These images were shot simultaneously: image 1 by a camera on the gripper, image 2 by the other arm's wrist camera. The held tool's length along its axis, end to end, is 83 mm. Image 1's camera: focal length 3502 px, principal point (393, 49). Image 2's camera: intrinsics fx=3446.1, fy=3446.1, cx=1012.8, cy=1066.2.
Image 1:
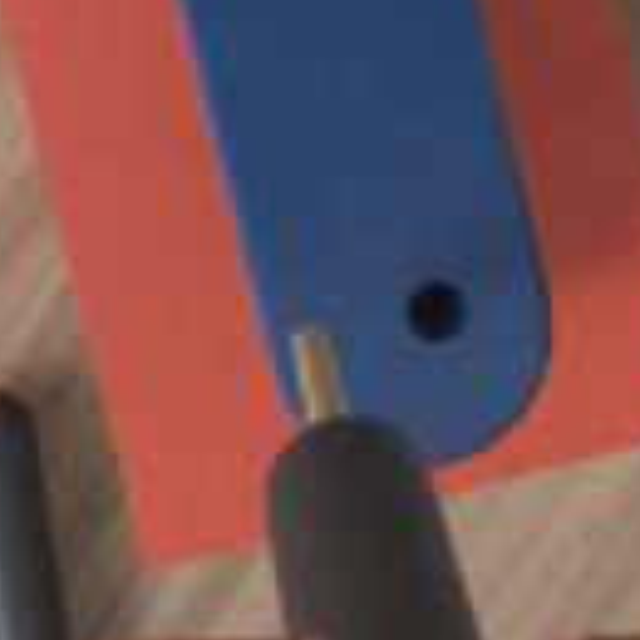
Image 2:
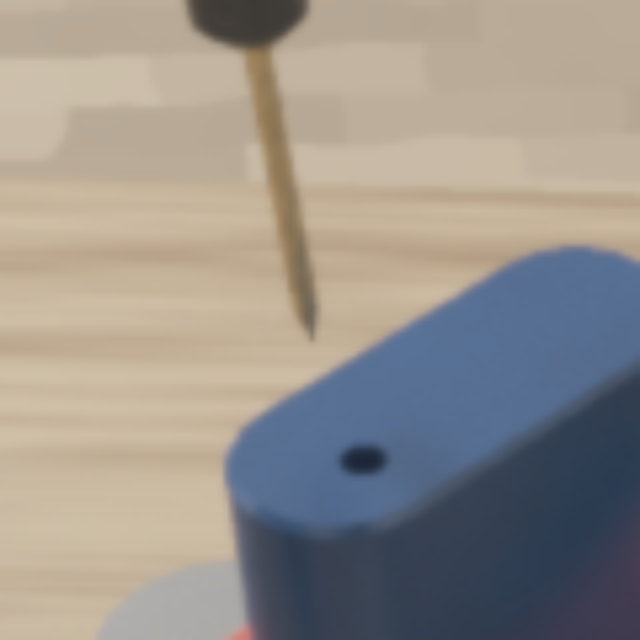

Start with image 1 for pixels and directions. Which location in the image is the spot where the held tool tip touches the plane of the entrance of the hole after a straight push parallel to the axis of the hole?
(301, 305)

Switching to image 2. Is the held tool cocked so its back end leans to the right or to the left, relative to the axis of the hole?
left

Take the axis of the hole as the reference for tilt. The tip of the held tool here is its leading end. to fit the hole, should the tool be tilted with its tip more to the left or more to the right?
left

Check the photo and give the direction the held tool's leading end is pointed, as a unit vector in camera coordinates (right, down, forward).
[-0.01, 0.61, 0.79]

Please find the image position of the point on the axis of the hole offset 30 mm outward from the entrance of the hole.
(328, 143)

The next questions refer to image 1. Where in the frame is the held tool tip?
(307, 327)

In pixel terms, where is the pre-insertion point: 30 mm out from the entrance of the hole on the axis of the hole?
(495, 437)

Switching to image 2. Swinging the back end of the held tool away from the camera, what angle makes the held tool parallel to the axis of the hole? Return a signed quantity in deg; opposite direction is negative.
1

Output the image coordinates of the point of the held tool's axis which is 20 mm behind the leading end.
(272, 132)

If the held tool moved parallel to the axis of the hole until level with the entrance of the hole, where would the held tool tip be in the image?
(319, 398)

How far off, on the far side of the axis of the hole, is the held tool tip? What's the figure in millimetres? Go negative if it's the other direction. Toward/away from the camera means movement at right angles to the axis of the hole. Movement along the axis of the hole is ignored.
7.9

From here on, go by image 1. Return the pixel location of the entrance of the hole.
(436, 311)

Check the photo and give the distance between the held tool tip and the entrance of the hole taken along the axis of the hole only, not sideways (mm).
6.0

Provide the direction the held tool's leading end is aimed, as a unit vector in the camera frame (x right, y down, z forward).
[-0.09, -0.21, 0.97]

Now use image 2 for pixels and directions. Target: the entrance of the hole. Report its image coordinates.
(363, 459)

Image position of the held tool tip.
(311, 339)

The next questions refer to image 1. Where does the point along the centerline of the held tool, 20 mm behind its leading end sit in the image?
(332, 431)

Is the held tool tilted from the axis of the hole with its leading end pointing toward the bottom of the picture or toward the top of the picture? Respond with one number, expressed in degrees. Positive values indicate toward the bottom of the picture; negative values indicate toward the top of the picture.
-3

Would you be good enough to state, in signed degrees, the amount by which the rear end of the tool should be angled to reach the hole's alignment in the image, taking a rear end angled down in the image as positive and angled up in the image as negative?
-3°
